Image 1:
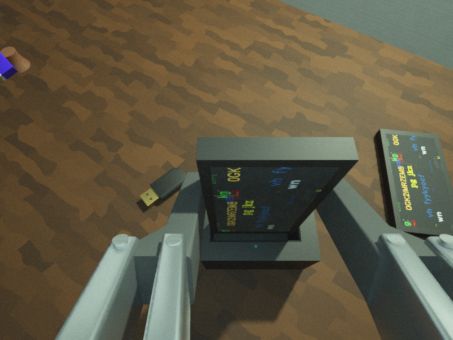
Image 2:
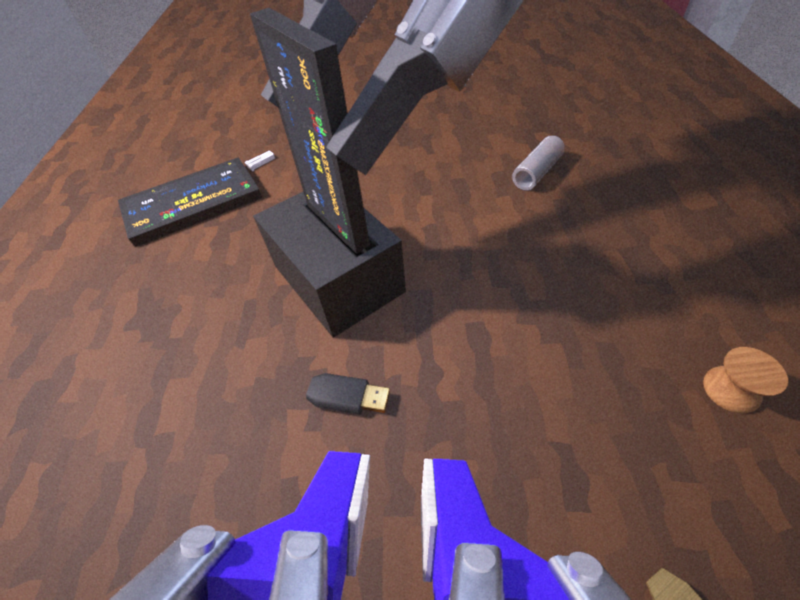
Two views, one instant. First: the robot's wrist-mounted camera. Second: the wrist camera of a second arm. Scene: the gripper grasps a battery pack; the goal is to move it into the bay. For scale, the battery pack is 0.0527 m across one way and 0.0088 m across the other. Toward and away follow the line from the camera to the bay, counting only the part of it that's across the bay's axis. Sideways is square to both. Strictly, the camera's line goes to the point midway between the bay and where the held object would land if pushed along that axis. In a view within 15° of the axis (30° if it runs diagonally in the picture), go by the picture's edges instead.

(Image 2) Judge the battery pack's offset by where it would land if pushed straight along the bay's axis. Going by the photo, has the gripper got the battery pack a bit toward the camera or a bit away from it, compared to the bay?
A bit toward the camera, 2.7 mm.
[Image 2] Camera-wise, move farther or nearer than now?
Farther
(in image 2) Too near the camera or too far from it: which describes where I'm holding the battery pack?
Too near the camera.
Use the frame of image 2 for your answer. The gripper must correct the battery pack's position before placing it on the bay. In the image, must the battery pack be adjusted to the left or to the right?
To the right
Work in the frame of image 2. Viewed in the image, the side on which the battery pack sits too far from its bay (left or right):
Left
